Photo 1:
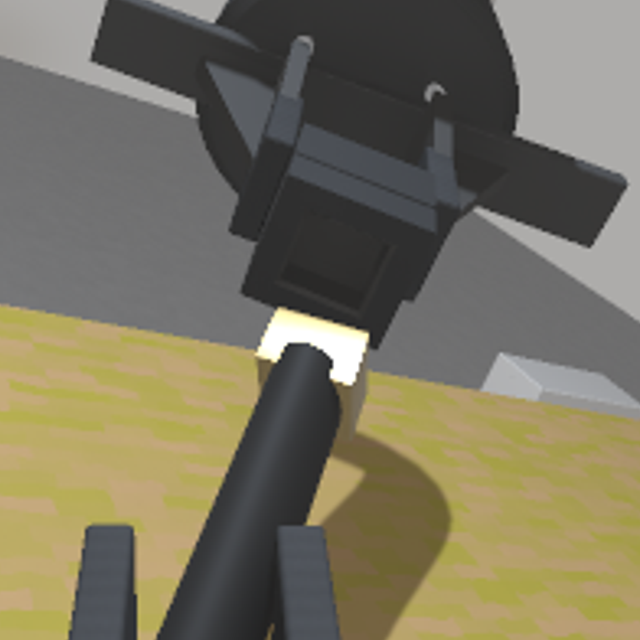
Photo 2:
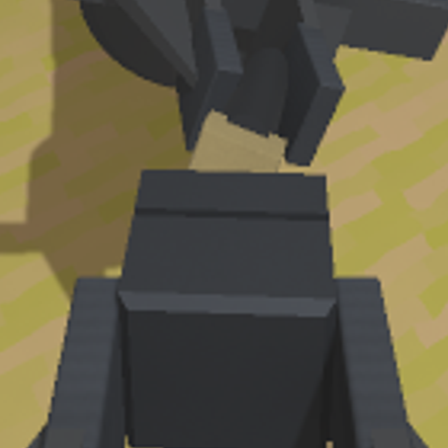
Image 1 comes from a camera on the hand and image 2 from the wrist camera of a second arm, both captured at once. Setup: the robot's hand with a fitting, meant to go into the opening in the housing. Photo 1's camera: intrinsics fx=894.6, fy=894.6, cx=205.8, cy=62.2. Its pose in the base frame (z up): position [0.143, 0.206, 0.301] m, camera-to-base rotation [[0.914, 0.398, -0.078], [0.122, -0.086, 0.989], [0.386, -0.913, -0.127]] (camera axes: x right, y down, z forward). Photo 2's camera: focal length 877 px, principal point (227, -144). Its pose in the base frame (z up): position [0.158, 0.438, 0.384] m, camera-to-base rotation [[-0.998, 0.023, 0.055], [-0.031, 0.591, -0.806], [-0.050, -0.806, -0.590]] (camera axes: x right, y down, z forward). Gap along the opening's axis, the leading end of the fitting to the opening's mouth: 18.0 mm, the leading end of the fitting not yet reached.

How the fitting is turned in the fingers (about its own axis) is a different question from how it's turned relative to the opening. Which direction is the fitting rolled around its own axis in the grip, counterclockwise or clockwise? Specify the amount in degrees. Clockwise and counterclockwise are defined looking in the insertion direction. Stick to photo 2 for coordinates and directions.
counterclockwise, 5.8°

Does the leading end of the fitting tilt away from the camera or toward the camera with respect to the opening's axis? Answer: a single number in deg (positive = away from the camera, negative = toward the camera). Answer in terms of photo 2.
-18.9

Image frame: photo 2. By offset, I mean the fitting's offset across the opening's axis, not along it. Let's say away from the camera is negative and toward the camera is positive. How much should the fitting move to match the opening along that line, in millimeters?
+4.0 mm

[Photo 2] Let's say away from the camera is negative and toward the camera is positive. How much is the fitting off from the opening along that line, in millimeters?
-4.0 mm

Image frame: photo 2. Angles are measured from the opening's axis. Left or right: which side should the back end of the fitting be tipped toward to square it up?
Left

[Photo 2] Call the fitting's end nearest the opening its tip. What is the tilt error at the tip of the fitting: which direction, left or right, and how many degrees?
Left, 6.4°

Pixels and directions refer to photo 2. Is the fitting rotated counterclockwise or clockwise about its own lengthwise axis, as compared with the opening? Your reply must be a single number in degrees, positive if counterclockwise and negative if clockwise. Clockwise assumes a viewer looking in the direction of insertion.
17.9
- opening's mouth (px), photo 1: (333, 264)
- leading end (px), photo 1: (324, 347)
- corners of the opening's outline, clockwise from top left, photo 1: (308, 214), (390, 247), (358, 314), (279, 281)
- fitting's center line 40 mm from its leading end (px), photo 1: (230, 591)
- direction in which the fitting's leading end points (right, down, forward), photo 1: [0.40, -0.56, 0.72]
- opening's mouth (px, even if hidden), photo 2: (233, 243)
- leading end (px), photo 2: (227, 182)
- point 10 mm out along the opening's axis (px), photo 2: (235, 197)
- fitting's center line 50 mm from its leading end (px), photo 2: (257, 99)
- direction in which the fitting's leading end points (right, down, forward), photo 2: [-0.14, 0.02, -0.99]
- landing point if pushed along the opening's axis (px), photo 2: (222, 263)
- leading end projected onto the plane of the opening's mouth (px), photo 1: (334, 285)

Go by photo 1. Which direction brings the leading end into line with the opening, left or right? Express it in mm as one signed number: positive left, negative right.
0.7

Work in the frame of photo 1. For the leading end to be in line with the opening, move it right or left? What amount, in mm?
left, 0.7 mm

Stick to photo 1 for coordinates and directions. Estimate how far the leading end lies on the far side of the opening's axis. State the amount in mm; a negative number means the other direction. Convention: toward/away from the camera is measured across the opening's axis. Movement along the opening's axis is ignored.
4.2
